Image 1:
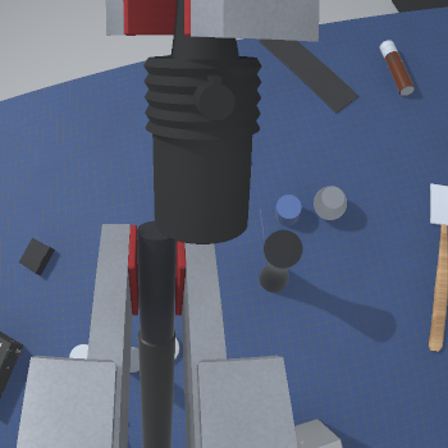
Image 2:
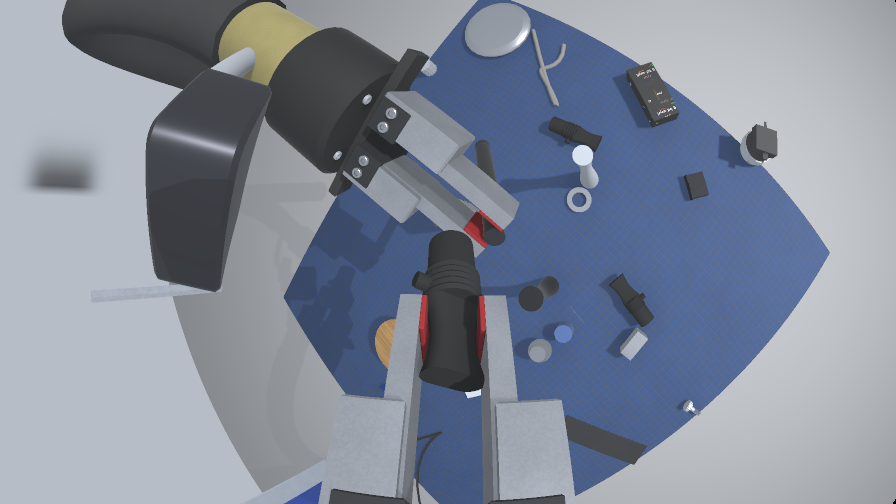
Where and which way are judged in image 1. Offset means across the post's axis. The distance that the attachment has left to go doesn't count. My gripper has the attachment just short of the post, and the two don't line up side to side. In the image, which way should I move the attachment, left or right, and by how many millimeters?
Left, 10.4 mm
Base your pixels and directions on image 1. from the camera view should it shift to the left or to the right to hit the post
to the left
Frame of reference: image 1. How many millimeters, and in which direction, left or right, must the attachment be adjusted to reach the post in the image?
10.4 mm, left
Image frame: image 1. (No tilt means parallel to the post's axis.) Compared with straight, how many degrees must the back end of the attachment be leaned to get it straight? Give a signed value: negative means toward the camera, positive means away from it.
-3°
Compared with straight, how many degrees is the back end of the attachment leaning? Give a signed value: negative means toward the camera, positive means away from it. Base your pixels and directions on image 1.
+3°
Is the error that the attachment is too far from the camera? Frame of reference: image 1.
No
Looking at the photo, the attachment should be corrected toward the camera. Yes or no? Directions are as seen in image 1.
No
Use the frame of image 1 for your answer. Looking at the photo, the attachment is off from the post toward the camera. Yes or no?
Yes
